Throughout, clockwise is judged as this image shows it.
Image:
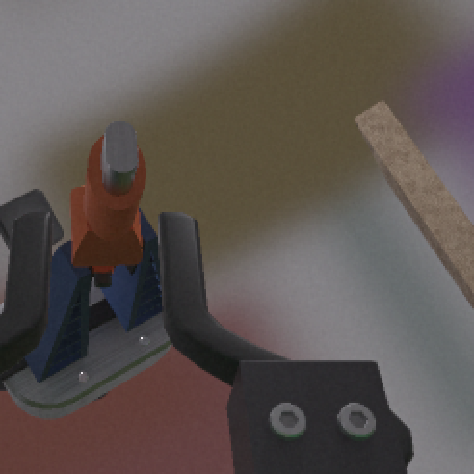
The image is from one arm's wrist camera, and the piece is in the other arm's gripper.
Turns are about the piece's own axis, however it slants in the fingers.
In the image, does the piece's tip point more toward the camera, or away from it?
toward

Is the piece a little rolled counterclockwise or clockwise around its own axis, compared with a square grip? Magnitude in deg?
clockwise, 27.3°
